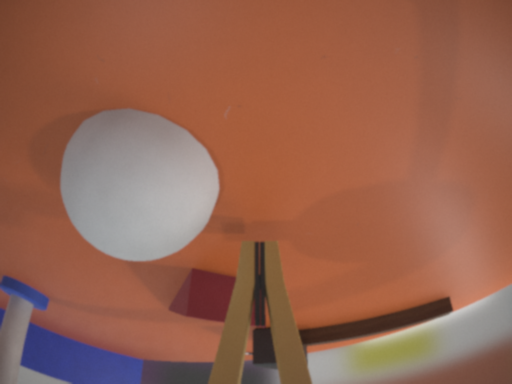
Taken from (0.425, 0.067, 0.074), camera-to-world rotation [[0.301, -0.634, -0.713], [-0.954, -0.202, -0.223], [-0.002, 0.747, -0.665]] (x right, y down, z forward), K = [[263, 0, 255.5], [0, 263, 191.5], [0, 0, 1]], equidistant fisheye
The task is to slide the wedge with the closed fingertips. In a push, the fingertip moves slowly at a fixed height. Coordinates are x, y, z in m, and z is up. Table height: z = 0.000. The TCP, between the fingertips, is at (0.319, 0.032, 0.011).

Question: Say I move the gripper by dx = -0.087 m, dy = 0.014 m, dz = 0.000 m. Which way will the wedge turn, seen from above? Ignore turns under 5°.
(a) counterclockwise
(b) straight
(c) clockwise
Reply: a

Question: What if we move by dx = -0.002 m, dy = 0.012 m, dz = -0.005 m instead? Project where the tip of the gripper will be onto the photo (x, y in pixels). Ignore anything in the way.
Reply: (235, 236)

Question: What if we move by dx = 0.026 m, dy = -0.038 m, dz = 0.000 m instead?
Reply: (356, 231)
